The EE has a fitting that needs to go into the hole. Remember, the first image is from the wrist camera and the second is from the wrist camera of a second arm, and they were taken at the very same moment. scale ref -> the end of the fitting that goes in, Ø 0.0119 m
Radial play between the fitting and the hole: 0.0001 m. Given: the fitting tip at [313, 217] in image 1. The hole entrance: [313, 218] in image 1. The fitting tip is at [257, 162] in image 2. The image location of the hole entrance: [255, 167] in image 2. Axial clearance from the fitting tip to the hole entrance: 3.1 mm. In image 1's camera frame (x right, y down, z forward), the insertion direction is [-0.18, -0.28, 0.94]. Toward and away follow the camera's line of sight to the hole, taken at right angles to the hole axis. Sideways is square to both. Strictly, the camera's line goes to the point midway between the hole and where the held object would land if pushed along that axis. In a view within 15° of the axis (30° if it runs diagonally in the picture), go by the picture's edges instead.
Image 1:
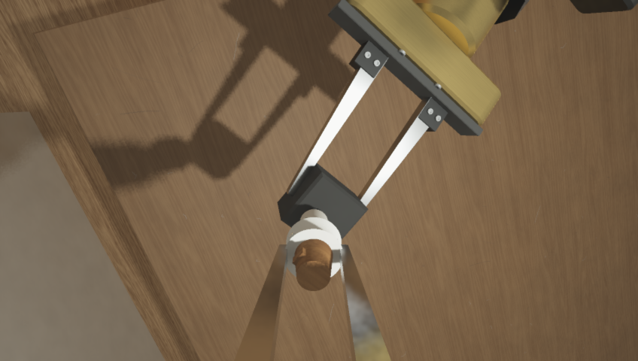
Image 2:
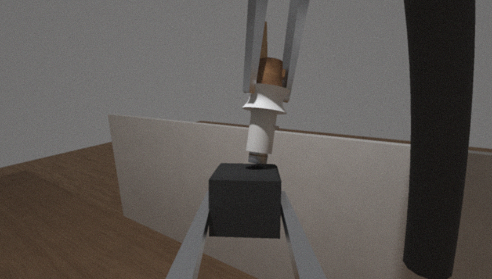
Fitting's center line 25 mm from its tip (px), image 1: [313, 236]
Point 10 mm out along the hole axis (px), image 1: [316, 224]
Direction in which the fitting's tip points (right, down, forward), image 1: [-0.01, -0.29, 0.96]
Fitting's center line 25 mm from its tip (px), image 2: [262, 123]
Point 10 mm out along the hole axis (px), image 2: [255, 151]
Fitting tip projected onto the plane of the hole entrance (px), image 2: [257, 167]
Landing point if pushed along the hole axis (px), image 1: [313, 215]

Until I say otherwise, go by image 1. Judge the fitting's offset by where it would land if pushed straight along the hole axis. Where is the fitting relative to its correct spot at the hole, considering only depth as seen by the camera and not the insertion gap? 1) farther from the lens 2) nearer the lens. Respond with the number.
2

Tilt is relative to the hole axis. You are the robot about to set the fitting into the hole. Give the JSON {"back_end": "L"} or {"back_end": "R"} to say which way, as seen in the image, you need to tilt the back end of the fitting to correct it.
{"back_end": "R"}

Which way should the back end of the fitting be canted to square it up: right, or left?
It should be canted right.
